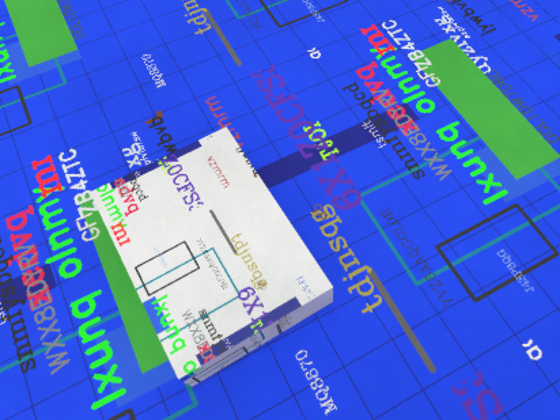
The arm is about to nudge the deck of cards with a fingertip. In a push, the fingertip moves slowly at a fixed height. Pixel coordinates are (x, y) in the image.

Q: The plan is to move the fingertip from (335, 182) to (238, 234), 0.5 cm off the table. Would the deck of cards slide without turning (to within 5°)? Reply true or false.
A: true
